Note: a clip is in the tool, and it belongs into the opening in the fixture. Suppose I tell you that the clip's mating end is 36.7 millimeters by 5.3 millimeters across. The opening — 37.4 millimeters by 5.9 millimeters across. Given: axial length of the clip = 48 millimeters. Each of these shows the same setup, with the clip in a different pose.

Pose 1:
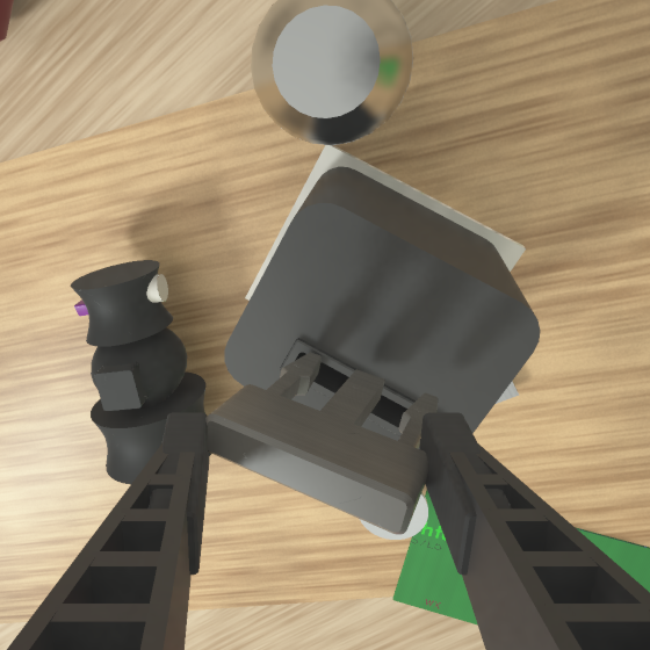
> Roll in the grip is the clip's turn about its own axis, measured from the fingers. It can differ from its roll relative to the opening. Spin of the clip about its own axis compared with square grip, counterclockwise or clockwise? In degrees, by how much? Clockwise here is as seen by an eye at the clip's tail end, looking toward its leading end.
11.4 degrees clockwise
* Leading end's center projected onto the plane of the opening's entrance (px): [369, 375]
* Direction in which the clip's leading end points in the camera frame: [0.42, -0.19, 0.89]
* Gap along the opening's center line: 4 mm

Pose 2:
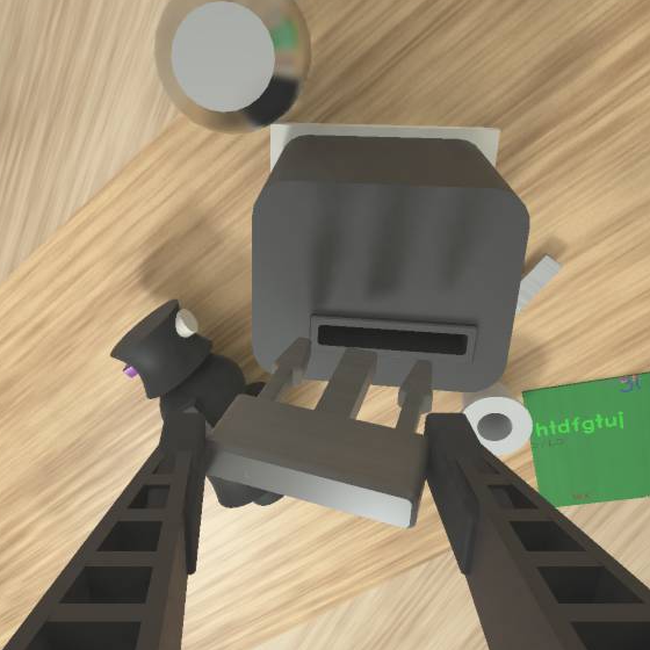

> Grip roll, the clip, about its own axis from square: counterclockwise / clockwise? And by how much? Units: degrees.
0.4 degrees counterclockwise
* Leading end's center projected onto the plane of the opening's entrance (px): [361, 338]
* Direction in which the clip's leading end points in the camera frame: [0.37, -0.37, 0.85]
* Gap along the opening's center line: 10 mm

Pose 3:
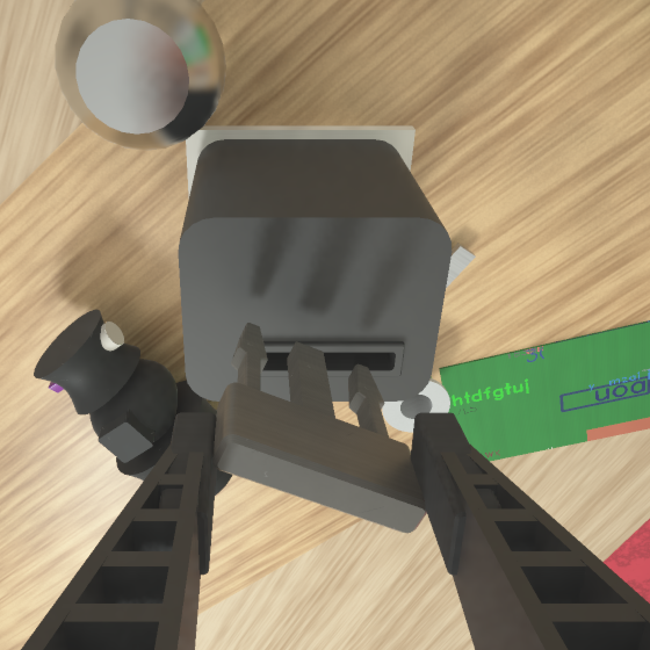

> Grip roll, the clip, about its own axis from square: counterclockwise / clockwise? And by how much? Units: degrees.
23.0 degrees clockwise
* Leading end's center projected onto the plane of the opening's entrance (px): [303, 339]
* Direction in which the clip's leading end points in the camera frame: [0.01, -0.39, 0.92]
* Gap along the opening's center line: 6 mm

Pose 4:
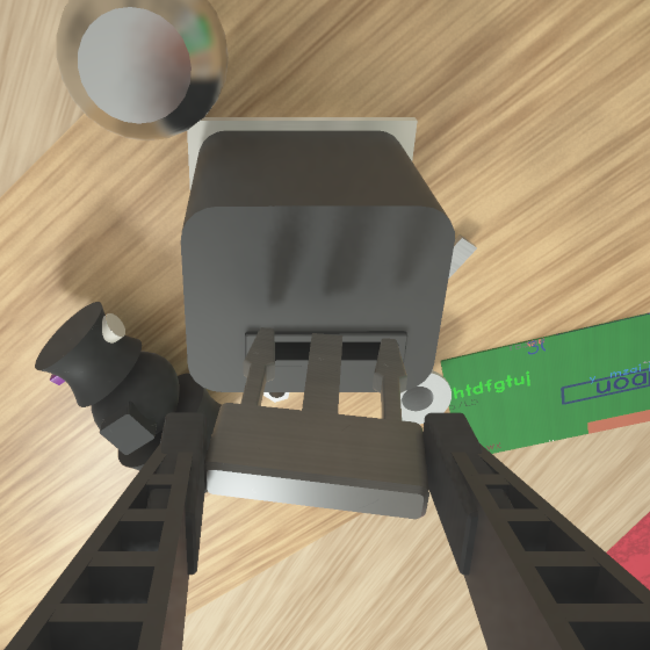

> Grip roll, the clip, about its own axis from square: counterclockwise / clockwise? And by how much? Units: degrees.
0.0 degrees
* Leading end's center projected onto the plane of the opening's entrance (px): [323, 325]
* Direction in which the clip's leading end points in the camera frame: [0.15, -0.48, 0.86]
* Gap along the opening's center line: 7 mm

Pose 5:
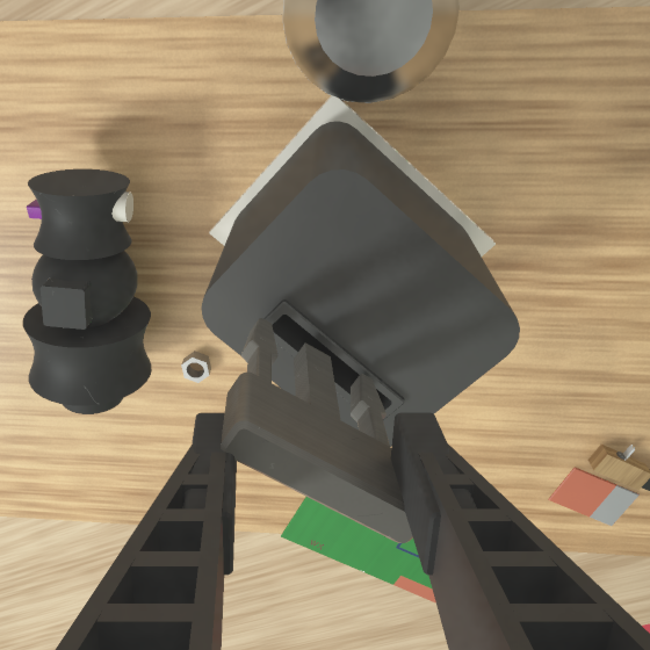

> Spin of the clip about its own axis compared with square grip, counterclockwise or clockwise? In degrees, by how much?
30.9 degrees clockwise
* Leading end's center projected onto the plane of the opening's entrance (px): [312, 351]
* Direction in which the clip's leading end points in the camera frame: [0.03, -0.37, 0.93]
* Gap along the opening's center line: 3 mm

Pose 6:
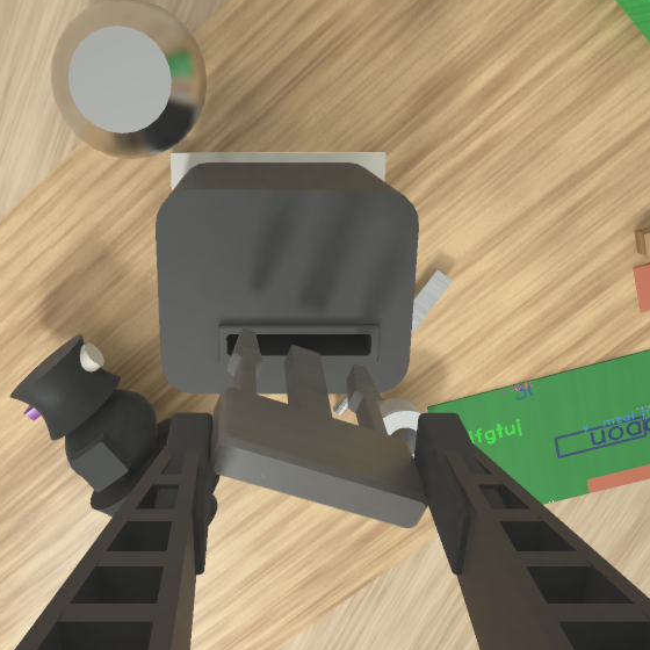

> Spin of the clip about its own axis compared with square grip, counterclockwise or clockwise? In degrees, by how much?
19.6 degrees clockwise
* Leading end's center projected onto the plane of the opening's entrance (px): [299, 344]
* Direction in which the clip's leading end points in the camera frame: [0.00, -0.37, 0.93]
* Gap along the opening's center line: 8 mm

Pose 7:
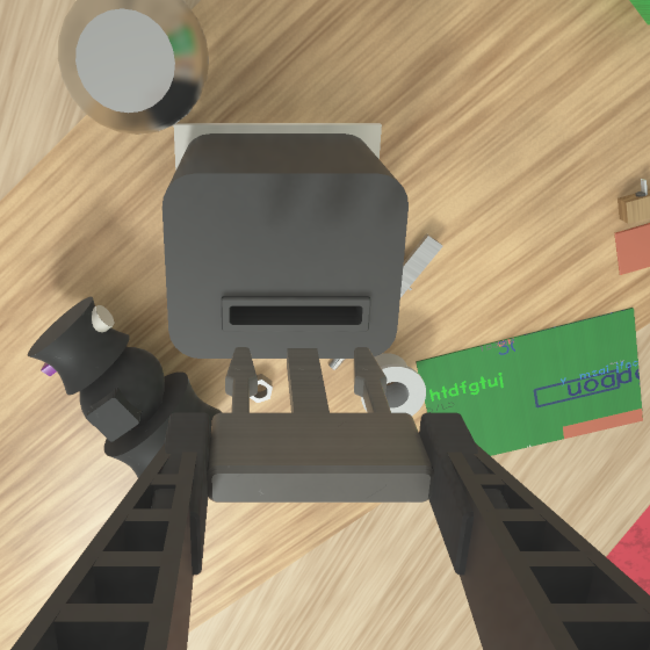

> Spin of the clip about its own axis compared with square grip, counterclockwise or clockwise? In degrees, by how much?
0.0 degrees
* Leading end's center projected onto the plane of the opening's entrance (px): [295, 315]
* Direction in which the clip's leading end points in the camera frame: [0.00, -0.37, 0.93]
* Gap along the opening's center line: 24 mm

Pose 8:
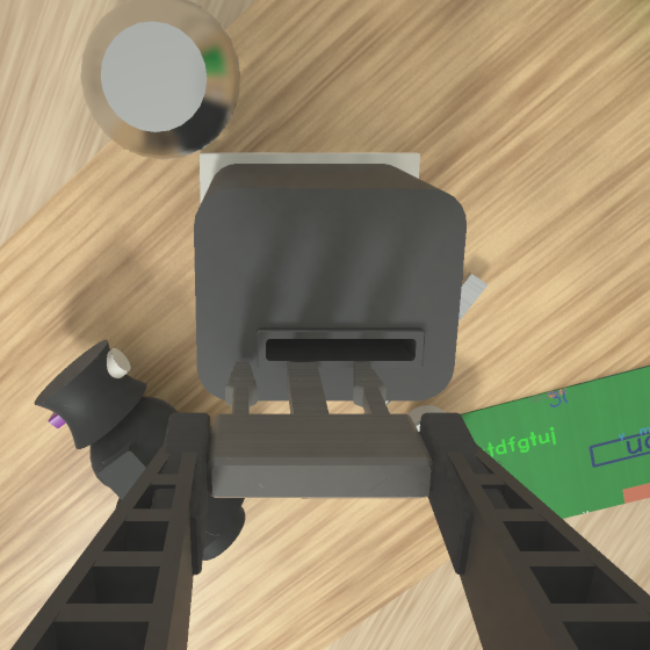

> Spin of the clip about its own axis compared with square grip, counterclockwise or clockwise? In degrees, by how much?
0.0 degrees
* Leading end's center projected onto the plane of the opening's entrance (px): [300, 368]
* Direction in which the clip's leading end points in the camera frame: [0.00, -0.26, 0.97]
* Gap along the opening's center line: 2 mm
